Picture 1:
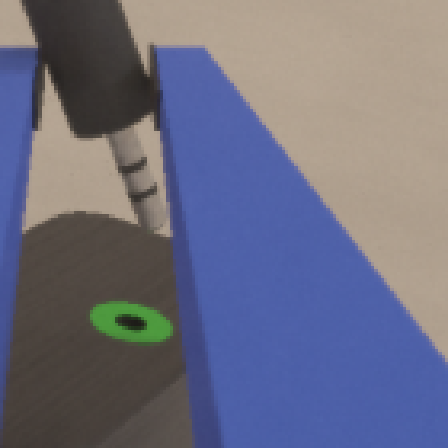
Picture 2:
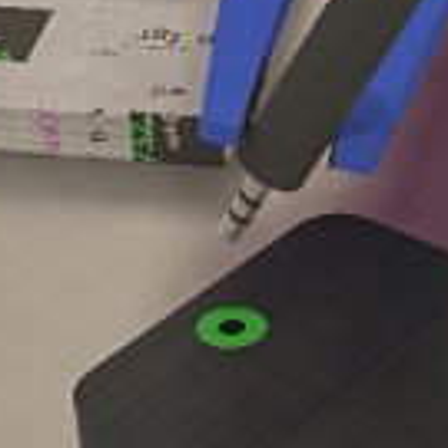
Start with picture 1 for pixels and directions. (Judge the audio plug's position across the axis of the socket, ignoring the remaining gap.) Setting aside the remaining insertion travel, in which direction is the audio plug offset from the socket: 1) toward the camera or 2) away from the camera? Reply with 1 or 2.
1

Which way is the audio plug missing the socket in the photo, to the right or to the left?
It's missing it to the right.

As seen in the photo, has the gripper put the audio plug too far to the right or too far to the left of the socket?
It has put it too far to the right.

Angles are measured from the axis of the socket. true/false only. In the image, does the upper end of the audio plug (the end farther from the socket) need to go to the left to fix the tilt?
false

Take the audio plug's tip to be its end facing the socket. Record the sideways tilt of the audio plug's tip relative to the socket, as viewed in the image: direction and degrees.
Right, 30°

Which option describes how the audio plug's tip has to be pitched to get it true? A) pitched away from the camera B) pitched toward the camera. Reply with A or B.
B
